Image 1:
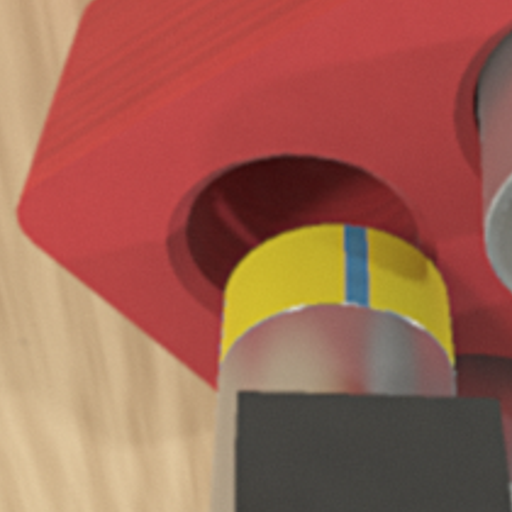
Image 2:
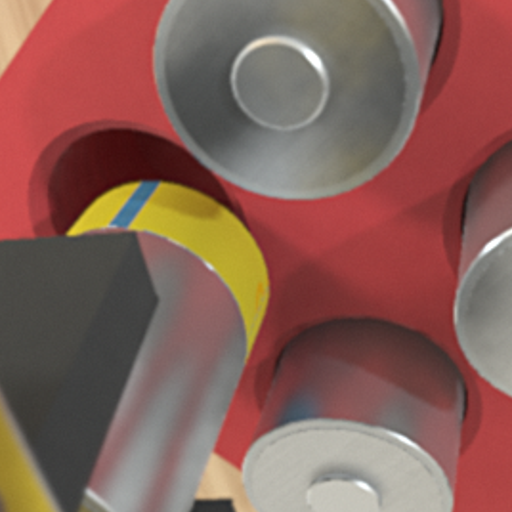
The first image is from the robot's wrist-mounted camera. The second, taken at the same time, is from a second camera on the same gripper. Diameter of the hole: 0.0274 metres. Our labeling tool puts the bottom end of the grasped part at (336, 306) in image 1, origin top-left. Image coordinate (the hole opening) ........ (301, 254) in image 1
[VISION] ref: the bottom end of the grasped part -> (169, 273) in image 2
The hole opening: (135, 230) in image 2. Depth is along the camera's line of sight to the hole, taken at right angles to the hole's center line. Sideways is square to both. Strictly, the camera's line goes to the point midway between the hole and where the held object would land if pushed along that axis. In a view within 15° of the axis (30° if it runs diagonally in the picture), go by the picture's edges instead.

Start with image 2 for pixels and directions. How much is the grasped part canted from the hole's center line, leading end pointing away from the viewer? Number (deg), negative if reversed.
5

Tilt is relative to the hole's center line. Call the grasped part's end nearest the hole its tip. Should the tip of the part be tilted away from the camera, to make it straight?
No

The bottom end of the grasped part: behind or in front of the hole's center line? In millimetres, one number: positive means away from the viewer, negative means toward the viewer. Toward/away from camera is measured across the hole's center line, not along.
0.4

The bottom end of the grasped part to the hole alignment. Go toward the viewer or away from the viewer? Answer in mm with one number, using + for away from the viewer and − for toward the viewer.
-0.4
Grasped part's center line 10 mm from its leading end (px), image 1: (336, 370)
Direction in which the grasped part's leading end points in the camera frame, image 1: [0.06, -0.82, 0.57]
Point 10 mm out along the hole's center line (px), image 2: (105, 271)
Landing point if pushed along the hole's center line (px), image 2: (176, 260)
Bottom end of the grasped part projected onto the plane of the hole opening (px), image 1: (337, 286)
